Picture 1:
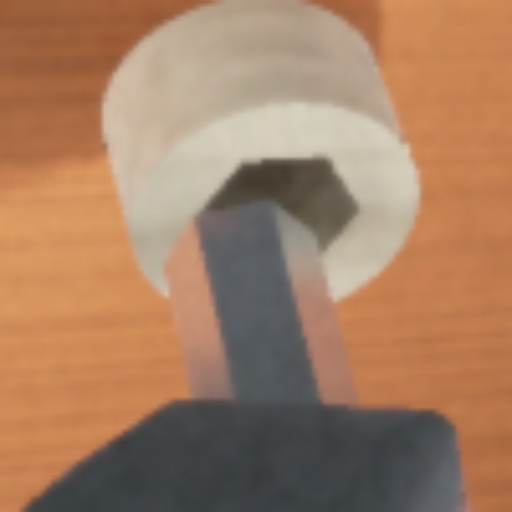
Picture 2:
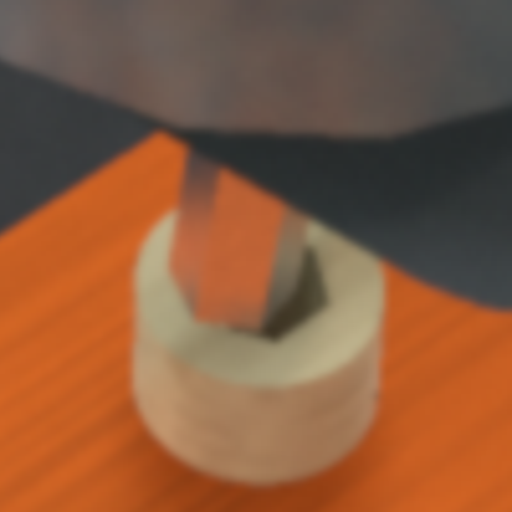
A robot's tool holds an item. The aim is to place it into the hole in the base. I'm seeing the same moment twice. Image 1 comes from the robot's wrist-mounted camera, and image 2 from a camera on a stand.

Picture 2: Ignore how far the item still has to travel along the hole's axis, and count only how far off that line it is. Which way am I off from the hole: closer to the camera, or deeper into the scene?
Closer to the camera.
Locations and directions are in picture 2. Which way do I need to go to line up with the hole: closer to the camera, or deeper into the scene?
Deeper into the scene.
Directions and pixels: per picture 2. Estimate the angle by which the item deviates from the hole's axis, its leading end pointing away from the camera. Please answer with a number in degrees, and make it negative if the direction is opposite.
5
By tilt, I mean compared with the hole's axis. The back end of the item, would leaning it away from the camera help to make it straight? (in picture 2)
Yes
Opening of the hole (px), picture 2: (260, 283)
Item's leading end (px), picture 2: (230, 282)
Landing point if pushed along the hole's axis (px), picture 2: (229, 304)
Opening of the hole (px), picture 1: (278, 214)
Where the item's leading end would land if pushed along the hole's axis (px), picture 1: (230, 217)
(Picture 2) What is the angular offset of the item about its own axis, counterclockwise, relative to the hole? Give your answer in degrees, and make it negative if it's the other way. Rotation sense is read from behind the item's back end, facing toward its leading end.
13
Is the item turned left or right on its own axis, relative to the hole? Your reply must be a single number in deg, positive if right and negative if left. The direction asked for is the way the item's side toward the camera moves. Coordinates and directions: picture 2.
13
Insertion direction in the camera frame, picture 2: [0.03, 0.79, 0.61]
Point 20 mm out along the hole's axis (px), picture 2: (273, 14)
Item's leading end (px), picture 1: (237, 243)
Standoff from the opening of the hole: 1.7 mm
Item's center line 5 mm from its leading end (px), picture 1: (258, 329)
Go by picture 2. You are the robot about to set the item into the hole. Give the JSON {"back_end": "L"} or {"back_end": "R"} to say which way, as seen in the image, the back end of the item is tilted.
{"back_end": "R"}
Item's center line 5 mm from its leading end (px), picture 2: (241, 225)
